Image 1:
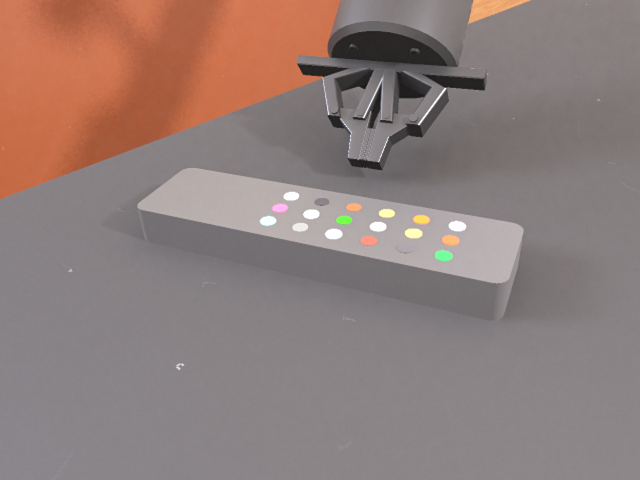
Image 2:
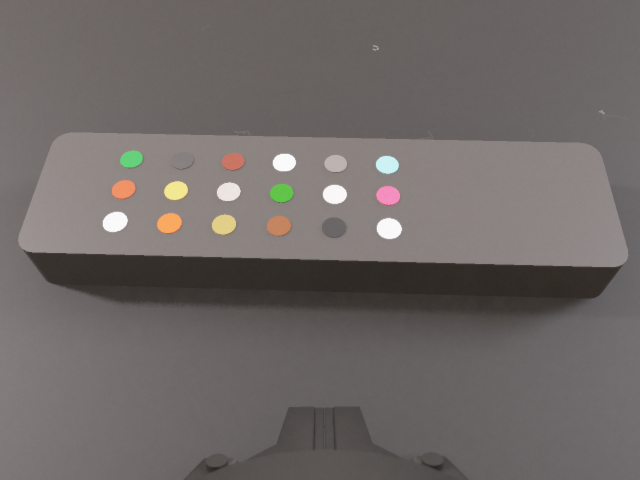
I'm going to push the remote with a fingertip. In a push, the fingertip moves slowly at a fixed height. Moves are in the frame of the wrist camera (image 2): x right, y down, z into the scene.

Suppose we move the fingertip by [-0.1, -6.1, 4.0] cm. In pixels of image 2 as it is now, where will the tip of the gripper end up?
[320, 193]

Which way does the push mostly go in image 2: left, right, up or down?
up

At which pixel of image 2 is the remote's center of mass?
[321, 212]

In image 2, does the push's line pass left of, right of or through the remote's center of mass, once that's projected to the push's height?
Through it

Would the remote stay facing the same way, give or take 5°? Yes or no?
Yes
